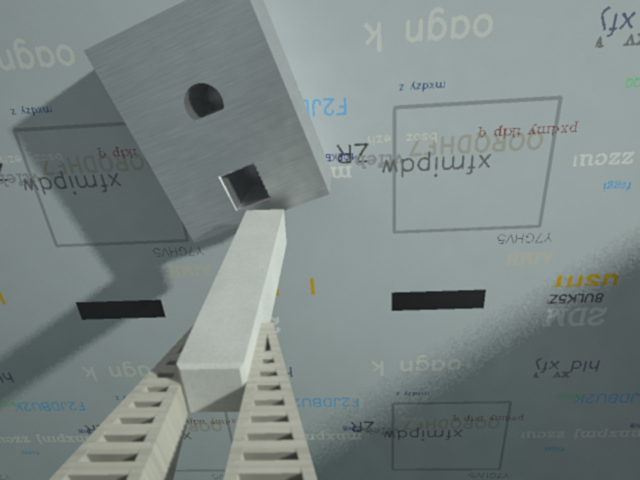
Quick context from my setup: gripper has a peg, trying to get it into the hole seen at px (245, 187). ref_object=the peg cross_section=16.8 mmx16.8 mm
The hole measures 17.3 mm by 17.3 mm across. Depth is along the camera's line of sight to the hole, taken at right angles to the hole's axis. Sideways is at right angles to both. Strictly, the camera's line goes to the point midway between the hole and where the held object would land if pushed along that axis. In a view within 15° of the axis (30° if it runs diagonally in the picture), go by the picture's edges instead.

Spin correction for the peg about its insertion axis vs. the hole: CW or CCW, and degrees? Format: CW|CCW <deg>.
CCW 19.6
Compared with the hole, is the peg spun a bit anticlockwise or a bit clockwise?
clockwise
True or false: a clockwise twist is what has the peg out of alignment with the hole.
True
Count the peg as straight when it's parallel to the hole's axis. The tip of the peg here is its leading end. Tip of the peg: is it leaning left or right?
Left.
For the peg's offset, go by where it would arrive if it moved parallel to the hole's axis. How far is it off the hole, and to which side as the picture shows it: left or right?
16.9 mm to the right
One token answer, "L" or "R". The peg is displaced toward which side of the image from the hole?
R
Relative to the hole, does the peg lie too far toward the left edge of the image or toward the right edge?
It lies too far toward the right edge.
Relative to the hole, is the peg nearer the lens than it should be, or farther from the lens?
Farther
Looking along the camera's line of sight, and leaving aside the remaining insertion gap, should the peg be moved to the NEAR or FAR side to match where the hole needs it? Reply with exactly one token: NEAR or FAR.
NEAR
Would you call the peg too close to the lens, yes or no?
No
